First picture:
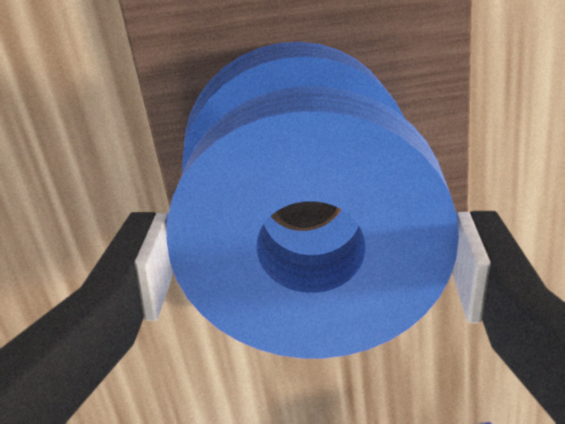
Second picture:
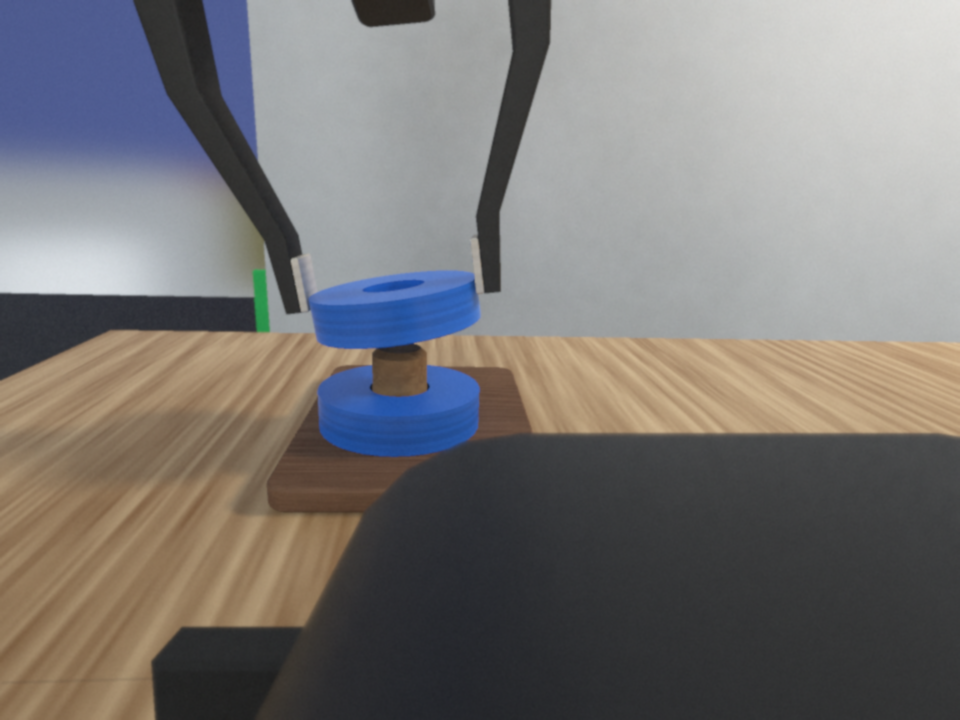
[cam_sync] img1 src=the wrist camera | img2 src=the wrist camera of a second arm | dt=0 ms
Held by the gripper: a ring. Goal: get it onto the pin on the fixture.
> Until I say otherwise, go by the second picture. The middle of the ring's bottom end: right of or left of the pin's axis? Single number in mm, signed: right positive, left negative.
0.1
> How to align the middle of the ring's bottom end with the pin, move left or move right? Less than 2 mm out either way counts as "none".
none
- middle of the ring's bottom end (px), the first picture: (311, 213)
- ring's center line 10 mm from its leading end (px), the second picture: (395, 295)
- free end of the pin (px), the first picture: (306, 199)
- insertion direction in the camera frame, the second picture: [-0.03, 0.96, 0.28]
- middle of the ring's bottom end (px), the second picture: (399, 325)
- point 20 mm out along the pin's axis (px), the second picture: (399, 286)
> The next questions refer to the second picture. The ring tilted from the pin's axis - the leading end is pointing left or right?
right
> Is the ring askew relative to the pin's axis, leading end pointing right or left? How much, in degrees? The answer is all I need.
right, 8 deg
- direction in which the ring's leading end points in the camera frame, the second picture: [0.11, 0.95, 0.29]
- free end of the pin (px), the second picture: (399, 347)
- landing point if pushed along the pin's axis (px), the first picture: (306, 196)
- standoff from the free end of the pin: 7.3 mm
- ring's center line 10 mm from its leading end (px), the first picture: (310, 240)
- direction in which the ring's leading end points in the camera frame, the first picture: [0.05, -0.49, 0.87]
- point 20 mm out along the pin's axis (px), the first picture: (320, 249)
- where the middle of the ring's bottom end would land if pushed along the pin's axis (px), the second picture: (399, 347)
